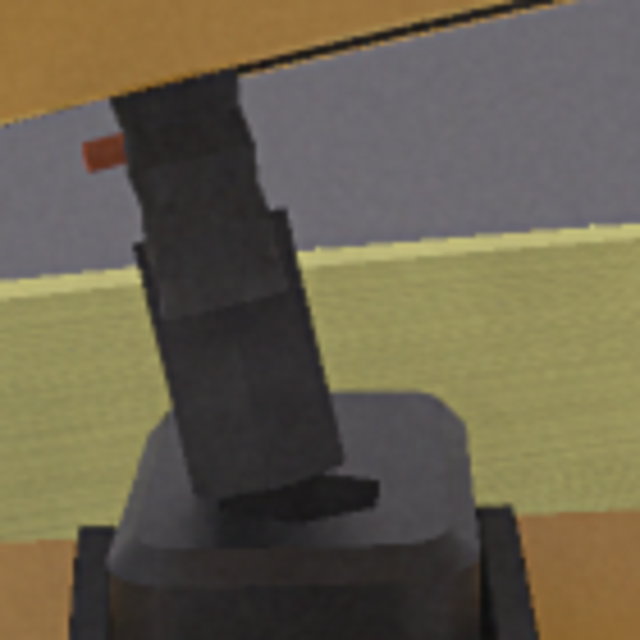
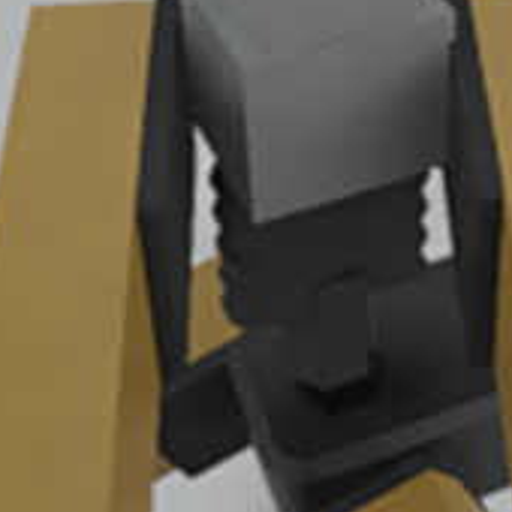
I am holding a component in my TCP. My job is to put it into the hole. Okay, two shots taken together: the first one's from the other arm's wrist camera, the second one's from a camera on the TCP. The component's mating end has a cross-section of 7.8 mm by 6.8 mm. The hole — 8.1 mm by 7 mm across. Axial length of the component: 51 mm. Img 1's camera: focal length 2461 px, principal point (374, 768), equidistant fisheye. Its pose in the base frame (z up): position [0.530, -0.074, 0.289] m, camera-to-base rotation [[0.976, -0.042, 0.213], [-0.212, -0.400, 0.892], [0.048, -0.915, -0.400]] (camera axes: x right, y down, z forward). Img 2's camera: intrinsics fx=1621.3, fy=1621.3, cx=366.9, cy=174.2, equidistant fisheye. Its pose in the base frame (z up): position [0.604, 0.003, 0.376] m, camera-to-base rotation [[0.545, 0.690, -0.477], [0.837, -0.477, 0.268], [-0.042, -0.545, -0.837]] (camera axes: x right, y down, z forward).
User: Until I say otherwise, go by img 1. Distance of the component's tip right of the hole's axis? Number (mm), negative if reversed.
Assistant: -1.3

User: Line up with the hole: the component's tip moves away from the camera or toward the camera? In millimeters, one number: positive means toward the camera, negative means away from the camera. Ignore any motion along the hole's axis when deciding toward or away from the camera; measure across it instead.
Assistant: -0.4

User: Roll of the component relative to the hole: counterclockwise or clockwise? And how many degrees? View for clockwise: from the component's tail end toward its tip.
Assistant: 4.8 degrees counterclockwise

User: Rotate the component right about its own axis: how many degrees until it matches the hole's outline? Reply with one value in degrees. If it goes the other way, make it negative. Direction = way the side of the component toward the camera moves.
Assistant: -4.8

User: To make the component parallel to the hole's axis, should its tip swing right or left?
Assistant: Left

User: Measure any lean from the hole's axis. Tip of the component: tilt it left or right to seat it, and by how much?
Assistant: Left by 11.2°

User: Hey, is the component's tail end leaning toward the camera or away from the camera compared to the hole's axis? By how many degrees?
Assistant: 8.7 degrees away
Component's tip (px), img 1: (270, 476)
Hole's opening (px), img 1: (299, 495)
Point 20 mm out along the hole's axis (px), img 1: (284, 49)
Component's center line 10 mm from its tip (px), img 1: (217, 257)
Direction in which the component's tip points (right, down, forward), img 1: [0.22, 0.94, 0.27]
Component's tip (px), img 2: (328, 356)
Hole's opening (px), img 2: (340, 373)
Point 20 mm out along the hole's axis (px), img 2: (314, 235)
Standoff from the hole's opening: 1.0 mm
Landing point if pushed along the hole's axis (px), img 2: (329, 363)
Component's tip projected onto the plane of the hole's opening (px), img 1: (271, 499)

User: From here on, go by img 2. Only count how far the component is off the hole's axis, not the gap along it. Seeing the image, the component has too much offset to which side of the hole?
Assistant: The left

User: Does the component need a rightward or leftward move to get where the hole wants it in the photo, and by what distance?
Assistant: Rightward, 0.7 mm
